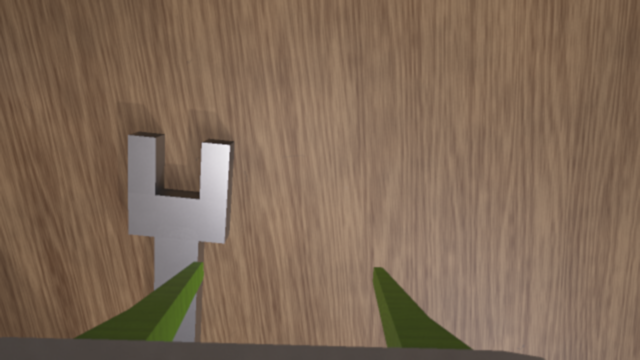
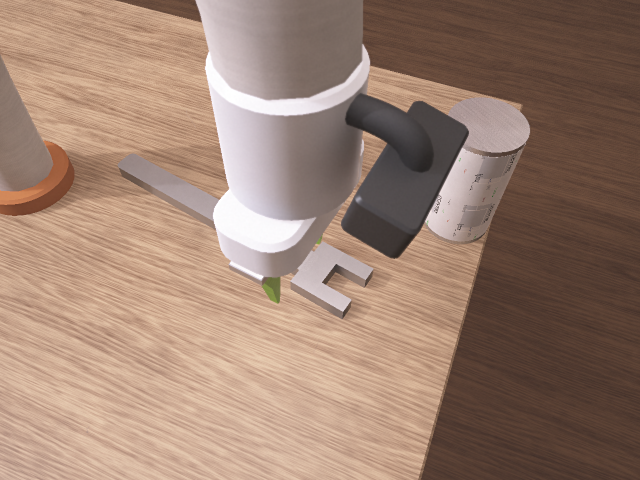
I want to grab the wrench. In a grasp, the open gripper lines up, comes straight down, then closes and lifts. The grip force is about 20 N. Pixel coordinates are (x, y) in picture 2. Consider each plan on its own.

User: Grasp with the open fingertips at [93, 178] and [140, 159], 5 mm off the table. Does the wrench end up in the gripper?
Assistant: No.

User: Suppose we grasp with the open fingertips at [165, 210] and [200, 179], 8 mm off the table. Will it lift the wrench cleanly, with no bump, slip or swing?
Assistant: No.

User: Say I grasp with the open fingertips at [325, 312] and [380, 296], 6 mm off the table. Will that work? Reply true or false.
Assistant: false

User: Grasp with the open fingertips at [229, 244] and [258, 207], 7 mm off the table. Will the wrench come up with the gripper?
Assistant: Yes

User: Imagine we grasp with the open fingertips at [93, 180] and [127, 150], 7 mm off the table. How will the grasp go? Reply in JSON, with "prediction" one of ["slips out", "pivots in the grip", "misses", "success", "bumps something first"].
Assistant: {"prediction": "misses"}

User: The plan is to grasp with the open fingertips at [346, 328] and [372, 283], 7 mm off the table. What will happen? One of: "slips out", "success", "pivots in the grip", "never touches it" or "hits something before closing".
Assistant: never touches it

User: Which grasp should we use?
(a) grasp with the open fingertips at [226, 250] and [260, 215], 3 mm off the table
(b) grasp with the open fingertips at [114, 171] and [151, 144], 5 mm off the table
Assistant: (a)
